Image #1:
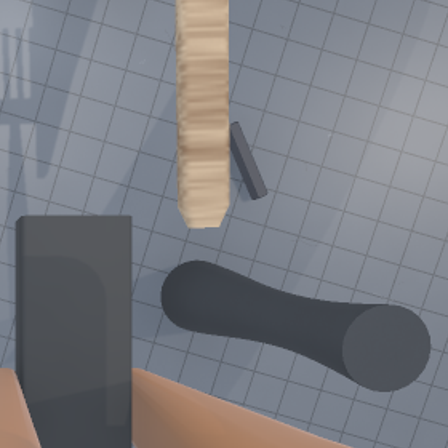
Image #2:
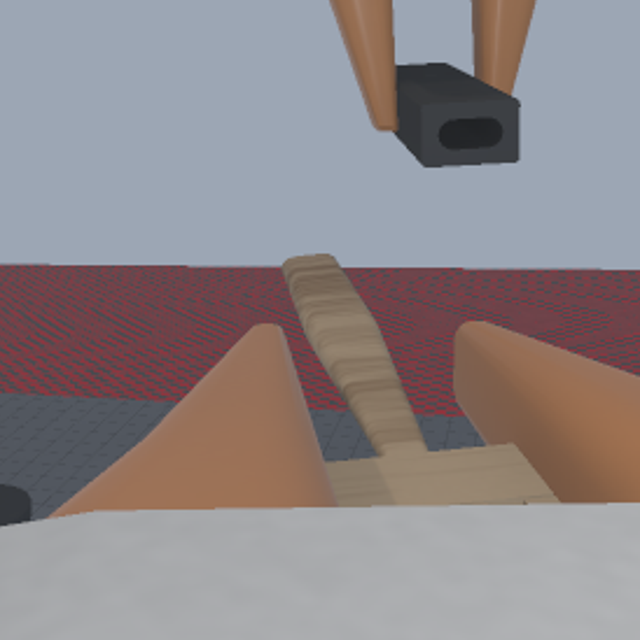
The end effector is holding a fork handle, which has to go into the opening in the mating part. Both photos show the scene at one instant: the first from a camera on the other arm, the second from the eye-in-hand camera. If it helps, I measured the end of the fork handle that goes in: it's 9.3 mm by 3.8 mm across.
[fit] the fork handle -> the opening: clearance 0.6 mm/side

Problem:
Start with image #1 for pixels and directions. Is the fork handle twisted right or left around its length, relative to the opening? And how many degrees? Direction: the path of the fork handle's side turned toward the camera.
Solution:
2° right
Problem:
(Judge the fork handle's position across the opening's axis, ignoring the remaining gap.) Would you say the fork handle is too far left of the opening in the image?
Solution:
No
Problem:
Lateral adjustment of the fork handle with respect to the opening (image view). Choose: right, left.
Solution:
Left
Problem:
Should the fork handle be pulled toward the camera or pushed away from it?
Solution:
pulled
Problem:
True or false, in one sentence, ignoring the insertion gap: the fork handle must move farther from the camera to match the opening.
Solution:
False, it must not move farther from the camera.
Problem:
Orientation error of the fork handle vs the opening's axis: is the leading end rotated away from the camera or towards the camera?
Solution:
Away
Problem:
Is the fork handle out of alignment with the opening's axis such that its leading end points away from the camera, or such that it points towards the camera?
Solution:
Away
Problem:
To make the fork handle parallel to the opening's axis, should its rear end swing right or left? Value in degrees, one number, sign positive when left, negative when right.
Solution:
-1
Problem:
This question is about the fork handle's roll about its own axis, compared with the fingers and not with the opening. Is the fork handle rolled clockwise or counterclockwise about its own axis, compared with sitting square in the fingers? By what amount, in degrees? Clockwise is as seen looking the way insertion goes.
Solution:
5° counterclockwise
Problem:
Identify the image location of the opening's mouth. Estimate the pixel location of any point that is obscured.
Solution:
(70, 219)
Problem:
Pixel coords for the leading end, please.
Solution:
(203, 227)
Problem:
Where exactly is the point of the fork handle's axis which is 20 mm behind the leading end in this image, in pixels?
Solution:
(202, 115)
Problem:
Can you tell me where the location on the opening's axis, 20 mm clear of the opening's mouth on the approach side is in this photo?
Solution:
(70, 87)
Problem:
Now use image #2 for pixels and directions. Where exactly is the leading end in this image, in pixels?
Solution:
(307, 261)
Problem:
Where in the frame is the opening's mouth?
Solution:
(470, 133)
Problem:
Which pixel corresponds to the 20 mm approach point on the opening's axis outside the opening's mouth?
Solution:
(502, 157)
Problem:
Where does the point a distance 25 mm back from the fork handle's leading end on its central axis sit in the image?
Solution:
(325, 298)
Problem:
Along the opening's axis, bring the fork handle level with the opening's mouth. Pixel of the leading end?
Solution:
(306, 260)
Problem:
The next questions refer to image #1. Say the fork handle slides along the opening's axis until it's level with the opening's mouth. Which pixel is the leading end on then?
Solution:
(203, 230)
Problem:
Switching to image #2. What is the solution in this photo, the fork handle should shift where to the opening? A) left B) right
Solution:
B
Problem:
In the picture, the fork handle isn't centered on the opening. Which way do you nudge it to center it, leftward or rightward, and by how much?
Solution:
Rightward, 26.3 mm
